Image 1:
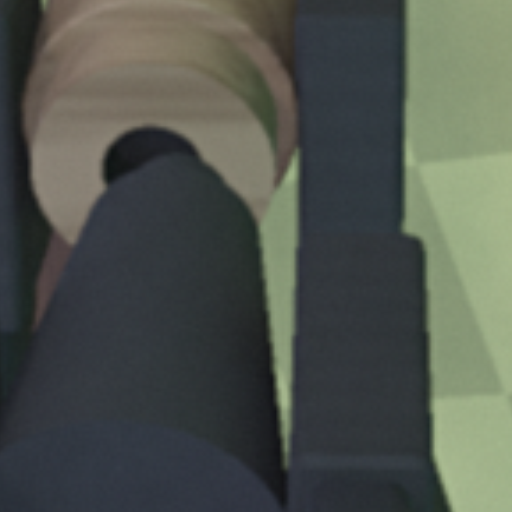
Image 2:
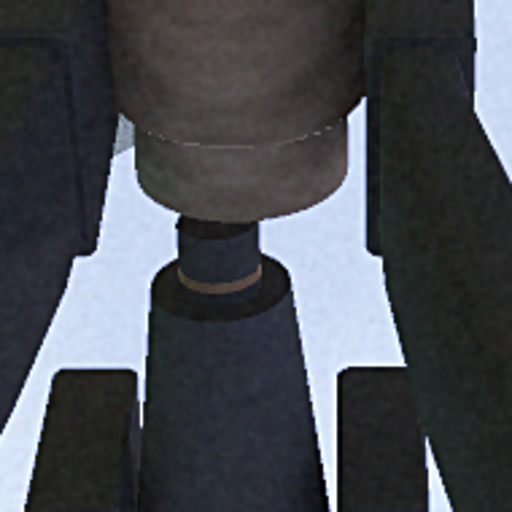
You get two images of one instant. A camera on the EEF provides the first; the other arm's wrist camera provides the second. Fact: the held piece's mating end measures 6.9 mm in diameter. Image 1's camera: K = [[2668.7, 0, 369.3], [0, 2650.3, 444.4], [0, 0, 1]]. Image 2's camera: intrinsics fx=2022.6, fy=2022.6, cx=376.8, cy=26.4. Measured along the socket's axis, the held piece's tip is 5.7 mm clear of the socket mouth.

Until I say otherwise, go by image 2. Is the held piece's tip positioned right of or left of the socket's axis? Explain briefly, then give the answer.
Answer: Leading end at (217, 220), socket at (242, 167)
Gap along the axis ≈ 5.7 mm
Pushed straight in, it lands at (214, 159)
Its miss has a component of 27.2 px left
Scale that way ≈ 12.37 px/mm
Offset = 27.2 / 12.37 = 2.2 mm
Answer: Left
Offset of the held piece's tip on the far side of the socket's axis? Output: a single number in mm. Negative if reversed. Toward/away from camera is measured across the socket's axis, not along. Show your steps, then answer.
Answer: Image 2: leading end at (217, 220), socket at (242, 167)
Image 1: leading end at (180, 195), socket at (153, 171)
Let g be the gap along the axis, d the offset away from image 2's camera, and s the offset to the right in image 2
s ≈ -2.2 mm
In image 2 it looks 4.3 mm out along the axis: 0.87 g - 0.49 d = 4.3
In image 1 it looks 1.3 mm out along the axis: 0.49 g - 0.87 d + 0.07 s = 1.3
Solving: g = 5.9 mm, d = 1.6 mm
Answer: +1.6
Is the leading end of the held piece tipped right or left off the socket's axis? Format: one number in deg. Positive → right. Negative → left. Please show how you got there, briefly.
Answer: Leading end at (217, 220)
20 mm back along its center line: (228, 420)
If it were straight, that would be at (225, 418)
The difference has a component of 3.3 px right
At about 11.56 px/mm, that's 3.3 / 11.56 = 0.3 mm
Its rear end leans asin(0.3 / 20) = 1° that way, so its leading end points left
Answer: -1
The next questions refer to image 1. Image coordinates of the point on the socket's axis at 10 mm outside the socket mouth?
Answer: (142, 243)
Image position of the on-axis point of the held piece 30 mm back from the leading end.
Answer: (140, 450)
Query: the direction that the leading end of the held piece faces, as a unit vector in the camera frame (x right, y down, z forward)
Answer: [0.02, -0.58, 0.81]
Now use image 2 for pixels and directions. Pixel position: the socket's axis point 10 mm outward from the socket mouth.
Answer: (245, 272)
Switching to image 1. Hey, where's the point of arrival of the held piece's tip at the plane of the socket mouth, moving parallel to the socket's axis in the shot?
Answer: (185, 155)
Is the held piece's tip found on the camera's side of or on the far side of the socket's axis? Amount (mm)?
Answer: Camera's side, 1.7 mm
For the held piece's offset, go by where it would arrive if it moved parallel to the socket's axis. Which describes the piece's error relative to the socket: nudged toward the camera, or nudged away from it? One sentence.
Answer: It's nudged toward the camera.
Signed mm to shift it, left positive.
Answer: 2.1 mm
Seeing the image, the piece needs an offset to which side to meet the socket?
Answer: The left
